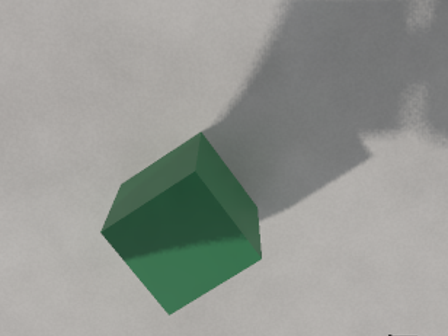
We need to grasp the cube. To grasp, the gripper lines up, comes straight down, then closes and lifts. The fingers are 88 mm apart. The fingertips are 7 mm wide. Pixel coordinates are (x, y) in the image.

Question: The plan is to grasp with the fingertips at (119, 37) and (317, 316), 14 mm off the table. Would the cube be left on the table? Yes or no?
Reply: No
